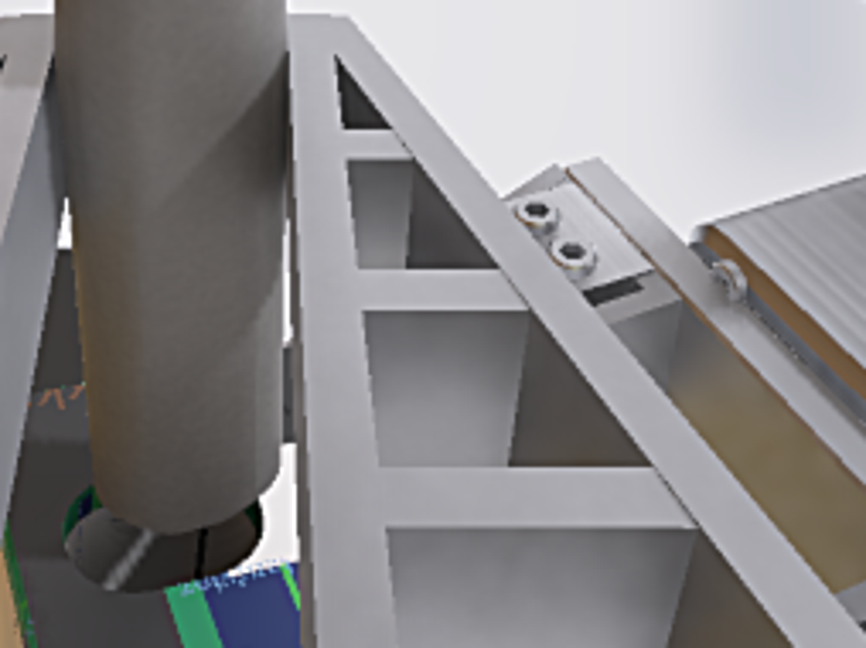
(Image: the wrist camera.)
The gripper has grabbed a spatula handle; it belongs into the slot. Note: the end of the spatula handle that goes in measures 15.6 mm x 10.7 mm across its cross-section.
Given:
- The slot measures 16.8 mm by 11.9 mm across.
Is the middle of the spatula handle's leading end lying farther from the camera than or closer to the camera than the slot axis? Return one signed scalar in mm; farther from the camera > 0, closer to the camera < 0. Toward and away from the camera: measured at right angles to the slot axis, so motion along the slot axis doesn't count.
2.3
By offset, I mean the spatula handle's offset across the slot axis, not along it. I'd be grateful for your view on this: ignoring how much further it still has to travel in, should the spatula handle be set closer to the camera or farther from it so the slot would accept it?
closer
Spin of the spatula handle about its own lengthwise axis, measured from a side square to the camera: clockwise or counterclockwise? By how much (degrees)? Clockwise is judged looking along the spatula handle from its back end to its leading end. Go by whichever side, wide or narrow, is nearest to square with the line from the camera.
14 degrees counterclockwise
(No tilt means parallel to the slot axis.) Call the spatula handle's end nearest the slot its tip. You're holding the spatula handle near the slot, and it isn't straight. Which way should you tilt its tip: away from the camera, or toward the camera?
toward
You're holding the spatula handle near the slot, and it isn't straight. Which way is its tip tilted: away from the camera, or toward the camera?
away
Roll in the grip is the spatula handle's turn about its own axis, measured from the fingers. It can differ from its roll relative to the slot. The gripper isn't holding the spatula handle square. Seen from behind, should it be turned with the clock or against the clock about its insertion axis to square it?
It should be turned with the clock.
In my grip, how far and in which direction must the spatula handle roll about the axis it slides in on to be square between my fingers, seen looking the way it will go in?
19° clockwise
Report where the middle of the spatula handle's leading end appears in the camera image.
[189, 497]
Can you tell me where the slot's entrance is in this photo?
[164, 523]
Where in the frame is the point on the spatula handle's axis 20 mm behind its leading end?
[182, 320]
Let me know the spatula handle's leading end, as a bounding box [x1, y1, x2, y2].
[133, 462, 244, 534]
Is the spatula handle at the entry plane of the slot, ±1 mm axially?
Yes
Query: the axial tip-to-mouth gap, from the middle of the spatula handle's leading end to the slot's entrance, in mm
0.6
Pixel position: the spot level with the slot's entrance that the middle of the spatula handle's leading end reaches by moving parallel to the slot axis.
[188, 502]
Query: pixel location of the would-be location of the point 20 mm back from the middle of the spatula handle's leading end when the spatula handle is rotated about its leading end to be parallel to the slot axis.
[208, 314]
